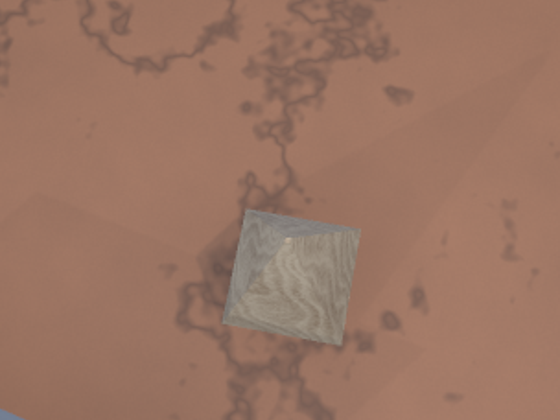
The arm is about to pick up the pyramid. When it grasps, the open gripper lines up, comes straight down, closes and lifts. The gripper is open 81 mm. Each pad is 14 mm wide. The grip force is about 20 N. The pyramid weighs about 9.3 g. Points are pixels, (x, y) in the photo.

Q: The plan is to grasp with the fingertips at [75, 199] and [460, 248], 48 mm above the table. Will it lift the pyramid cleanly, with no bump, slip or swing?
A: No.
